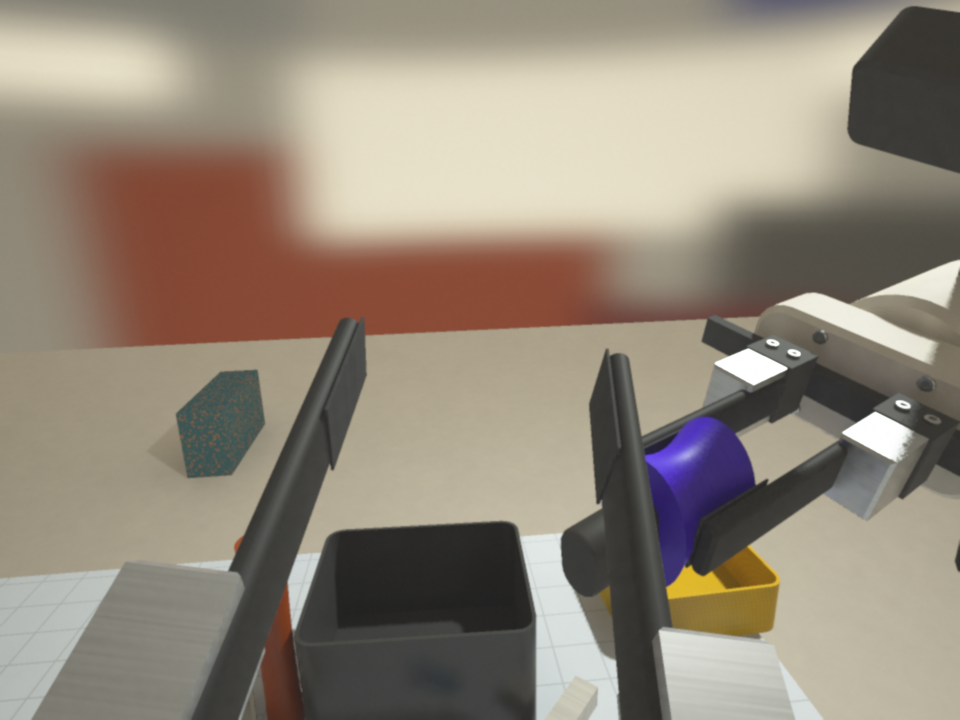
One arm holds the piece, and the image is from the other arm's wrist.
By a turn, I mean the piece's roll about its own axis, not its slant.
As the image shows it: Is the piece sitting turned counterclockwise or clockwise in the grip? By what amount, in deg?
counterclockwise, 15°
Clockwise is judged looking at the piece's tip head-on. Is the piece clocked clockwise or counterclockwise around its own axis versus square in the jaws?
counterclockwise
